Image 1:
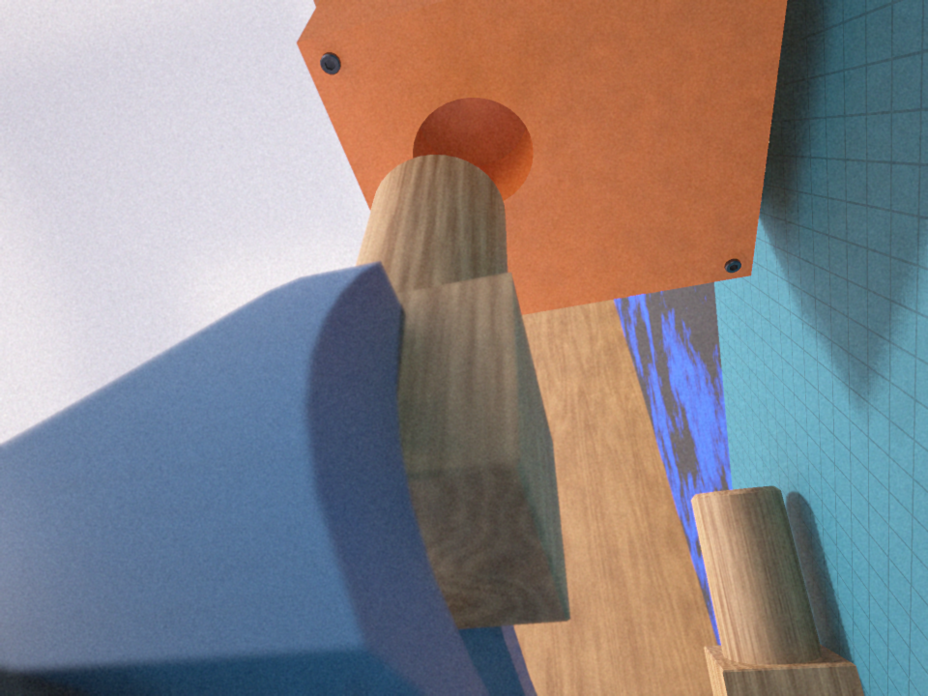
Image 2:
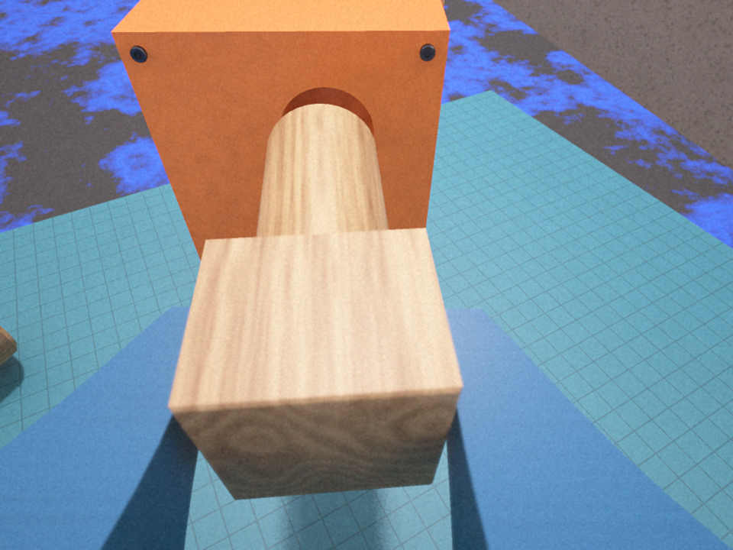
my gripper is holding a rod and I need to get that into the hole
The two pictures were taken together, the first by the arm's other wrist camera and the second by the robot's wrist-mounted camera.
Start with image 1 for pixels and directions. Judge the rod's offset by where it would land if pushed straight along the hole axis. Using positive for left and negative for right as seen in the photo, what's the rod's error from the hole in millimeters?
+7 mm
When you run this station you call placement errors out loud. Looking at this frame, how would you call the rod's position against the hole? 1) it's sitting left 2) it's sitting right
1
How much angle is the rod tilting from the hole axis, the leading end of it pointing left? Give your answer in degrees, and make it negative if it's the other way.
-1
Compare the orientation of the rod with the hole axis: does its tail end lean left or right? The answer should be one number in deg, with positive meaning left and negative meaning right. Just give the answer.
1
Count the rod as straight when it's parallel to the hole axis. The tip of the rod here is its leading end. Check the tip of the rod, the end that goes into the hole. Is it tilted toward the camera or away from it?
Away from it
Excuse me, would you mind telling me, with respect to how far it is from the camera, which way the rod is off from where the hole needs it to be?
Too far from the camera
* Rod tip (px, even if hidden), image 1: (439, 214)
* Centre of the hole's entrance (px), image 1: (472, 157)
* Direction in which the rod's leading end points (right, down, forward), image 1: [0.03, -0.68, 0.73]
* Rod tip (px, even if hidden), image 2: (322, 151)
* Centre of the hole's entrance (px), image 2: (327, 132)
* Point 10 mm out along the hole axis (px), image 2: (325, 150)
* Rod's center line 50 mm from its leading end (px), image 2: (324, 295)
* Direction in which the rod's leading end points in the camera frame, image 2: [-0.07, -0.74, 0.66]
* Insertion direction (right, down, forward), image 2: [0.00, -0.74, 0.67]
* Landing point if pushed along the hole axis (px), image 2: (326, 110)
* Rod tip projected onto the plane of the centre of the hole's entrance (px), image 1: (443, 162)
